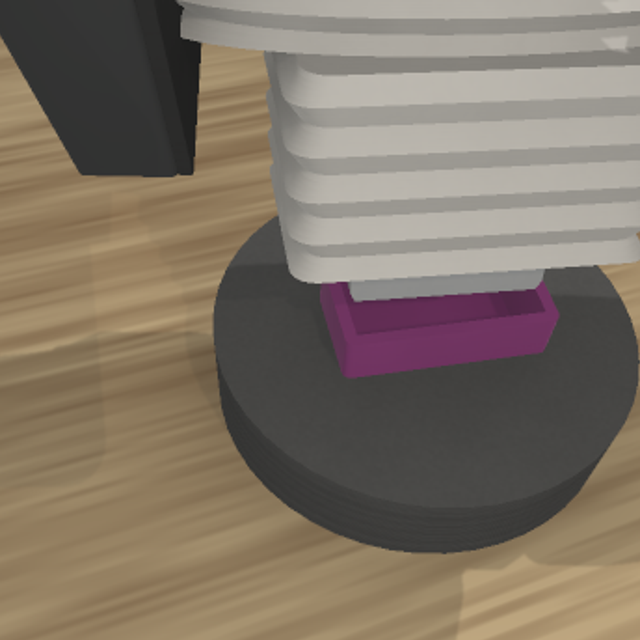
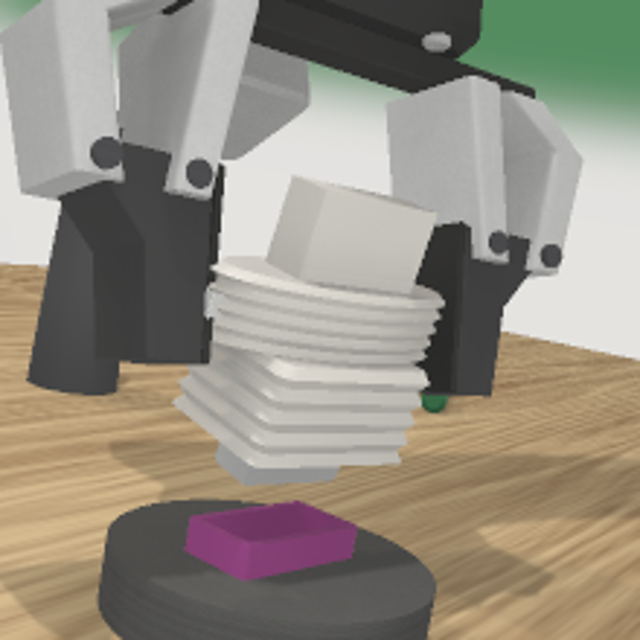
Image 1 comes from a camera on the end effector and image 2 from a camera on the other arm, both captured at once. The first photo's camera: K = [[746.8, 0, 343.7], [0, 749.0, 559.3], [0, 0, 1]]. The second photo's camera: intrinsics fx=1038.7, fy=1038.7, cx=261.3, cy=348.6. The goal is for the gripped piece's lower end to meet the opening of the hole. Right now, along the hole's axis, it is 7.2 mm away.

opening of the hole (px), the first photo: x=440, y=289
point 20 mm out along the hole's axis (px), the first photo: x=476, y=141
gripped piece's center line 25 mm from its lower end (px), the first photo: x=471, y=21
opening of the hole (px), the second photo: x=276, y=521
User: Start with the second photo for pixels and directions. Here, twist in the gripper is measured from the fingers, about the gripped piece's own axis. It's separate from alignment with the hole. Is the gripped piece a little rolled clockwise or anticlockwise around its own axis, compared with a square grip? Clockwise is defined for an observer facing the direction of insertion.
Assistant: anticlockwise
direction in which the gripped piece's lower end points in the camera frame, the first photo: [-0.02, 0.61, 0.79]
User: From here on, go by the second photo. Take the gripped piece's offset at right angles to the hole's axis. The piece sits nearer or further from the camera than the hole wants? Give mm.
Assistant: Further, 5.7 mm.
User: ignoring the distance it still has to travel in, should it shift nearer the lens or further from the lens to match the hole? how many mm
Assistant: nearer the lens, 5.7 mm
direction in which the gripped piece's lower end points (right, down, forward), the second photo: [-0.29, 0.92, 0.26]
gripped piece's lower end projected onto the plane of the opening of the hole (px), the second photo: x=268, y=510
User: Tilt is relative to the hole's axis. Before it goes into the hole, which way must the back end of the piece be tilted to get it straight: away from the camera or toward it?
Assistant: The back end must be tilted 7° away from the camera.
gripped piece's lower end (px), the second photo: x=275, y=472
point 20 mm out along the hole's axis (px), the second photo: x=294, y=410
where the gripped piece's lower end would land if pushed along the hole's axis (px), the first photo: x=426, y=320
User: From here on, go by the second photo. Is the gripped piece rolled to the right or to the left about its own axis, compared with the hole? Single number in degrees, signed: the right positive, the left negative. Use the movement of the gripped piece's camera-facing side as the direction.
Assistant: -5
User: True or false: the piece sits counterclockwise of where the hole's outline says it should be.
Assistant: False.
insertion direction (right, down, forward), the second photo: [-0.16, 0.98, 0.14]
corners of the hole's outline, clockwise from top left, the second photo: x=200, y=518, x=299, y=503, x=347, y=524, x=249, y=542
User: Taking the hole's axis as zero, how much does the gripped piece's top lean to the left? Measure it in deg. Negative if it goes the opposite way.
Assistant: -9
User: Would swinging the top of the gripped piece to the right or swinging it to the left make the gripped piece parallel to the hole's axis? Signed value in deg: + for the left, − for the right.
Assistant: 9
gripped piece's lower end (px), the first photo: x=437, y=274
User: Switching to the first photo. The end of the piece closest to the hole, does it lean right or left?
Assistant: It leans right.
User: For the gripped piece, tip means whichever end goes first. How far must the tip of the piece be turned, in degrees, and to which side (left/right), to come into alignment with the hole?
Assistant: 5 degrees, left
